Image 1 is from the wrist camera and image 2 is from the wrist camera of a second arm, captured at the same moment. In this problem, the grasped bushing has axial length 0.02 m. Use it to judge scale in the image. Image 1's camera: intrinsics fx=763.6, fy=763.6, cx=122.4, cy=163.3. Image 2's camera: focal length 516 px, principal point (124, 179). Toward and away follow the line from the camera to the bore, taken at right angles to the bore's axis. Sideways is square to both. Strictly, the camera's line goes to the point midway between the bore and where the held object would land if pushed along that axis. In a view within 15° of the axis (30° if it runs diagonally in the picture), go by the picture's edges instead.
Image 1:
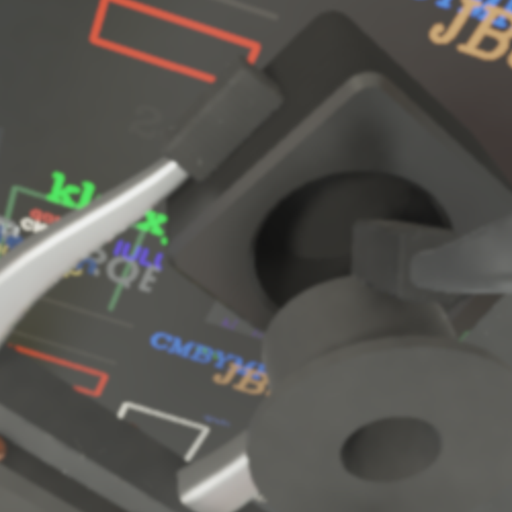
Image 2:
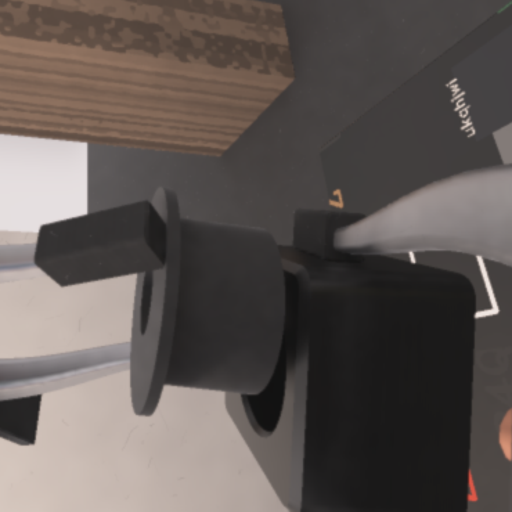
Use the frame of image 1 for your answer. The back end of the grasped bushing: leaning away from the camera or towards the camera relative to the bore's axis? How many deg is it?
away, 3.9°
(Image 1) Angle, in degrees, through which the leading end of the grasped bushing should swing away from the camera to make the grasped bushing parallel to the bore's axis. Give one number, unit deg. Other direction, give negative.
3.9
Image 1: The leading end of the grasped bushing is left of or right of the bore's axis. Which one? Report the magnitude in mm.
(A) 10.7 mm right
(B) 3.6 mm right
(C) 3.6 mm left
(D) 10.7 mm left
C
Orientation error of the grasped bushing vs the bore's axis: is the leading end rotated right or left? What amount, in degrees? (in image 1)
left, 1.8°
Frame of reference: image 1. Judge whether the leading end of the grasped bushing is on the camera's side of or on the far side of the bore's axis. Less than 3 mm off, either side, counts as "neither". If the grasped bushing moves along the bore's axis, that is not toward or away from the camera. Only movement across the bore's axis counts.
far side
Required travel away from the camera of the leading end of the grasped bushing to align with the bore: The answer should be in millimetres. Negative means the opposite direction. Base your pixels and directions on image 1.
-13.8
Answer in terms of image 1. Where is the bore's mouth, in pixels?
(349, 258)
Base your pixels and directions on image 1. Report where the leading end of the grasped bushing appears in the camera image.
(353, 345)
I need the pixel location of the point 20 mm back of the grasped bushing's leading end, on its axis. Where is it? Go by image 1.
(390, 449)
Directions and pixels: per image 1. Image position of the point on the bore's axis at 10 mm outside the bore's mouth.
(363, 298)
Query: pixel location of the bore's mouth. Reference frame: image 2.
(257, 349)
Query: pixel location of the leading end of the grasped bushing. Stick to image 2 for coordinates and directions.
(253, 308)
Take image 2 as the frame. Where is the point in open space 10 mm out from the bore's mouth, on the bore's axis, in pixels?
(208, 348)
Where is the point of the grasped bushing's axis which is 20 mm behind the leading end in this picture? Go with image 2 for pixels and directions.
(147, 295)
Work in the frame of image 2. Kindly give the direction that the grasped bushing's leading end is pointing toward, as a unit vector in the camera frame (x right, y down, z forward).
[0.99, 0.13, 0.06]
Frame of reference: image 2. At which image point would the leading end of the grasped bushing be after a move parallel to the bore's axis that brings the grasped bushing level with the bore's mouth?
(276, 309)
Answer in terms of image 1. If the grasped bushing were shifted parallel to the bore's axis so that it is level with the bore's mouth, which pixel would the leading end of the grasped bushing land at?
(348, 327)
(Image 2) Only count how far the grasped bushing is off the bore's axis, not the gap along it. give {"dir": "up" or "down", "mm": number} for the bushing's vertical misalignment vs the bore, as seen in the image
{"dir": "up", "mm": 7.8}
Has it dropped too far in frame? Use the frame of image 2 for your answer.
No
